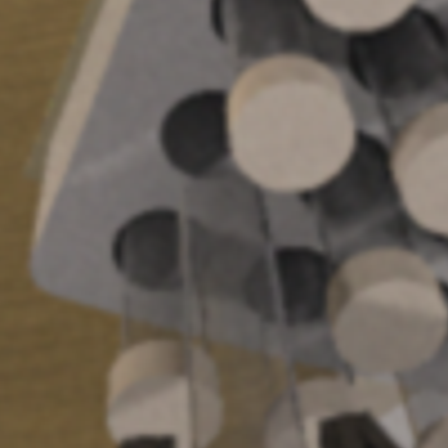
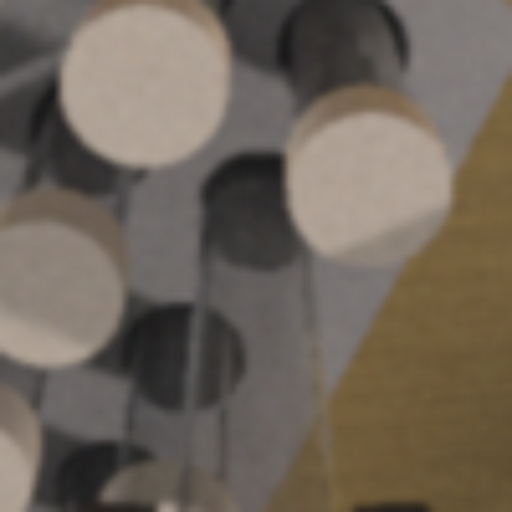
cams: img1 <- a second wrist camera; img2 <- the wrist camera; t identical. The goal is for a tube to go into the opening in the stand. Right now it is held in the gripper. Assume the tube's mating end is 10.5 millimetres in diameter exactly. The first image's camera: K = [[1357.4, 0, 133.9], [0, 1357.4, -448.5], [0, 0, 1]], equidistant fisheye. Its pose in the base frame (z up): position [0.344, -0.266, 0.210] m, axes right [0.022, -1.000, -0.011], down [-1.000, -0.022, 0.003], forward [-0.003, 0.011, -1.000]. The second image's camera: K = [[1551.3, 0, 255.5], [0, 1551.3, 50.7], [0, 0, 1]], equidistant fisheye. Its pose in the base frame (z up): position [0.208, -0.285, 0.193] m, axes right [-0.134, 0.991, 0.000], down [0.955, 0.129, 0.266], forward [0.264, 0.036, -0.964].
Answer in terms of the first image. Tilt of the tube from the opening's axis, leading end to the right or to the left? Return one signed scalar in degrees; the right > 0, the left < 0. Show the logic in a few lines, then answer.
Leading end at (221, 202)
50 mm back along its center line: (247, 438)
If it were straight, that would be at (247, 438)
The difference has a component of 0.0 px to the right
At about 10.93 px/mm, that's 0.0 / 10.93 = 0.0 mm
Its back end leans asin(0.0 / 50) = 0° that way
So: 0
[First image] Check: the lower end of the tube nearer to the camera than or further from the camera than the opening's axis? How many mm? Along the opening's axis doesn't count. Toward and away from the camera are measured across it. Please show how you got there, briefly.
The first image: leading end at (221, 202), opening at (211, 135)
The second image: leading end at (256, 226), opening at (260, 211)
Let g be the gap along the axis, d the offset away from the first image's camera, and s the offset to the right in the first image
s ≈ 0.4 mm
In the first image it looks 8.7 mm out along the axis: 0.42 g + 0.91 d = 8.7
In the second image it looks 1.4 mm out along the axis: 0.36 g - 0.93 d - 0.01 s = 1.4
Solving: g = 13.0 mm, d = 3.5 mm
So: further, 3.5 mm
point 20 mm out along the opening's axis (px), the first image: (218, 203)
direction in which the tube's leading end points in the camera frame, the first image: [0.01, 0.00, 1.00]
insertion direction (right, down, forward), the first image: [0.01, 0.00, 1.00]
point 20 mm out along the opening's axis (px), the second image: (260, 289)
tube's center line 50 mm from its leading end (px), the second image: (256, 503)
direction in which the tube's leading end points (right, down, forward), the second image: [0.00, -0.27, 0.96]
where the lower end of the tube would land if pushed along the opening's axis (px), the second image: (256, 179)
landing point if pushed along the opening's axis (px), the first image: (216, 158)
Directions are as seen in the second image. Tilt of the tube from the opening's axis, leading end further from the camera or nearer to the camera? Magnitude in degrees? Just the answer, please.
0°
